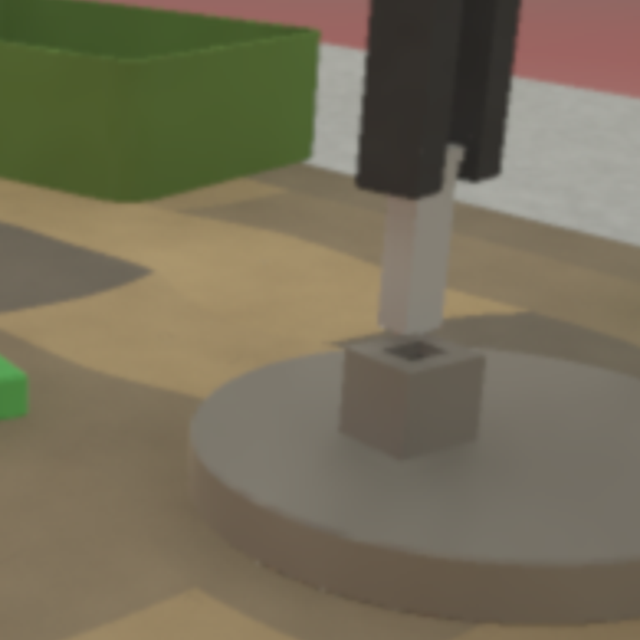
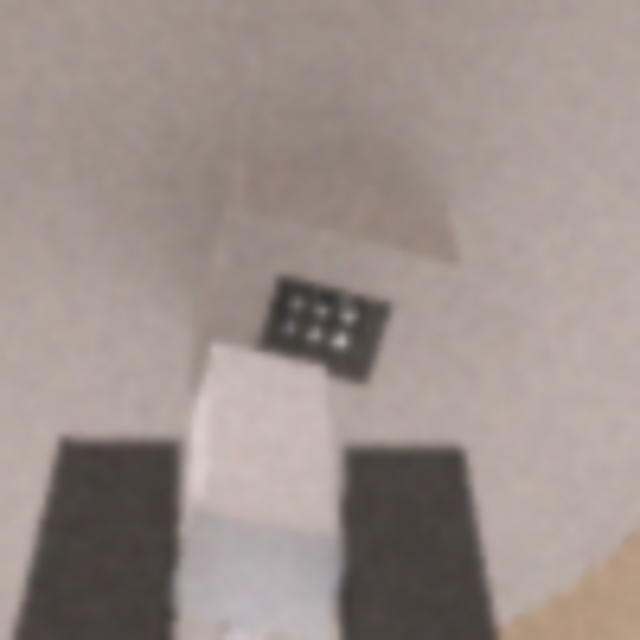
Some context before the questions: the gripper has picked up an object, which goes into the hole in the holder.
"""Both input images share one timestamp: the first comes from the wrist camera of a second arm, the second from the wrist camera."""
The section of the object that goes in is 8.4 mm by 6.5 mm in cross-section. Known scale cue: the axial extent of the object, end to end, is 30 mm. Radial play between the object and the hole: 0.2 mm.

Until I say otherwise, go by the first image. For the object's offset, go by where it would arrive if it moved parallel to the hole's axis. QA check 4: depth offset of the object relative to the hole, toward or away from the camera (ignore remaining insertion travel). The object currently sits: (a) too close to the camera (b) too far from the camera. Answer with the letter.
b
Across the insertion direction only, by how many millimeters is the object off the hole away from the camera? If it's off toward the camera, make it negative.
+6.3 mm
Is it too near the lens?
No
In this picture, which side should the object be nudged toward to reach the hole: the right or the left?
It should be nudged toward the right.
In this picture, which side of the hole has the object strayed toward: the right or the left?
It has strayed toward the left.
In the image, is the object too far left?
Yes
